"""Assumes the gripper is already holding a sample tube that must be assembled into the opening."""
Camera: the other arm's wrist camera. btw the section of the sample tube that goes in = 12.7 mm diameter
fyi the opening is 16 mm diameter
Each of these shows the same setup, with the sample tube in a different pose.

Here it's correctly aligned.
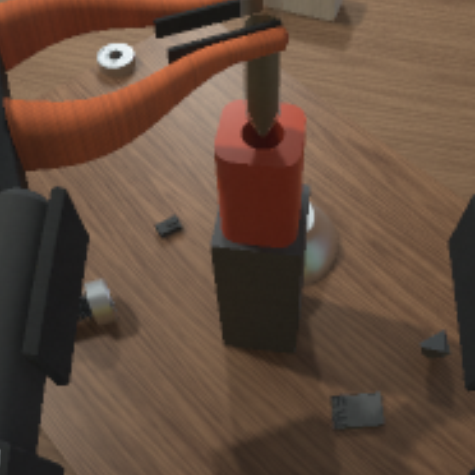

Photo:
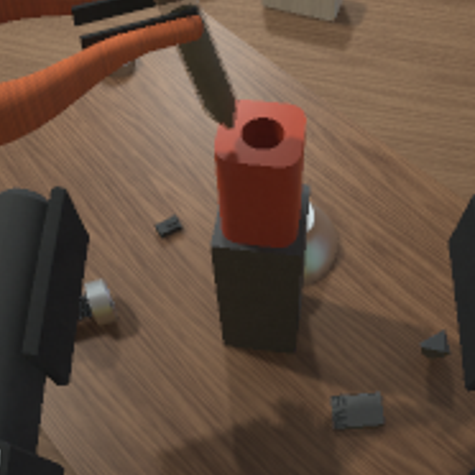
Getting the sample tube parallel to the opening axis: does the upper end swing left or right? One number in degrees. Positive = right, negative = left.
15

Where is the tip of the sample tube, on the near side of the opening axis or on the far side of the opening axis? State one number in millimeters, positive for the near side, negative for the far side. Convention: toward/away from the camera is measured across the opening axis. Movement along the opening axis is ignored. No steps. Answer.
2

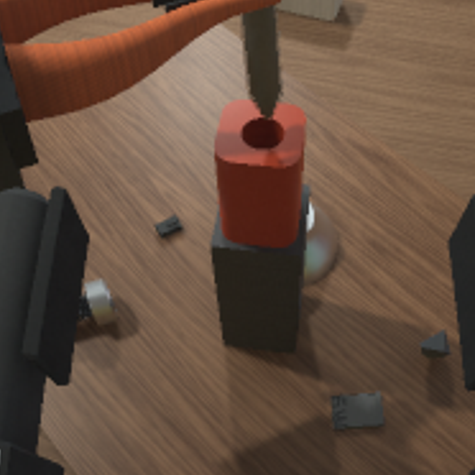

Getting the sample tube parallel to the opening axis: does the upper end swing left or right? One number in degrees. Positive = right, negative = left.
4

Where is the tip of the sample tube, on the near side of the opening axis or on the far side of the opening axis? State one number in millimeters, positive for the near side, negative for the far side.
-1

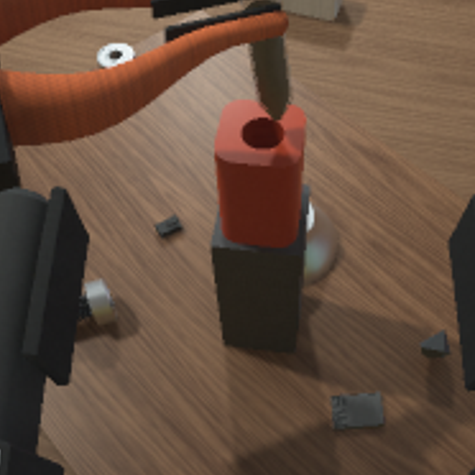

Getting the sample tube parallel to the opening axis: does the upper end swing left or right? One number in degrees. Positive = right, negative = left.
6

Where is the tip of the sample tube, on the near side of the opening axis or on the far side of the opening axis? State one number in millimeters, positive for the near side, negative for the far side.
-2

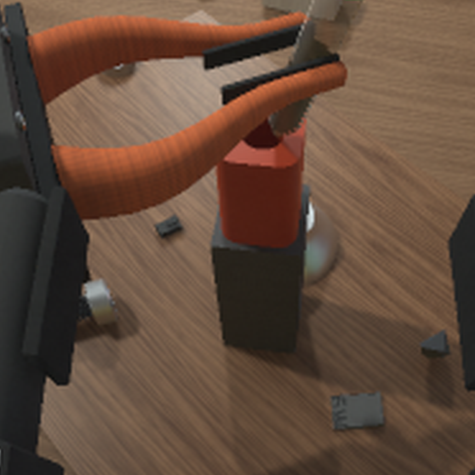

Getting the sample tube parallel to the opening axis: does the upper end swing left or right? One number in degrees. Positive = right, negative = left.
-11

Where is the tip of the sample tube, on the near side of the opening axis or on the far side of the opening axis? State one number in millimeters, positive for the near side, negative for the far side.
2

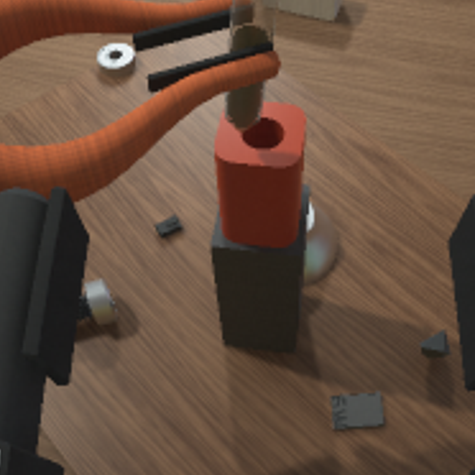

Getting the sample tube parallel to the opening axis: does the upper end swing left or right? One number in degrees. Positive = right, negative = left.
-5

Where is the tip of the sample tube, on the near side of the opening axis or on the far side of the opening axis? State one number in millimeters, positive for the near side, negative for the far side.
6

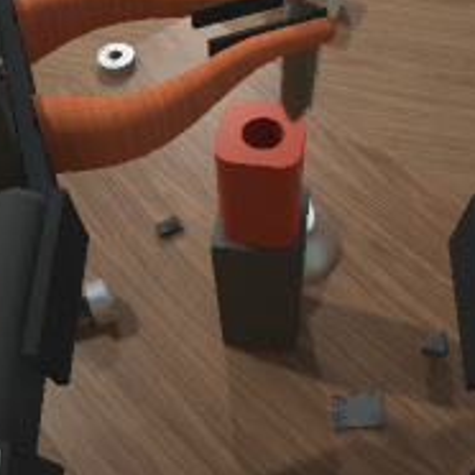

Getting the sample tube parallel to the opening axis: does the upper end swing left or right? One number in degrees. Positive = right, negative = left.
-2

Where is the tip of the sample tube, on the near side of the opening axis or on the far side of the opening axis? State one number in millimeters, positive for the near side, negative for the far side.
4
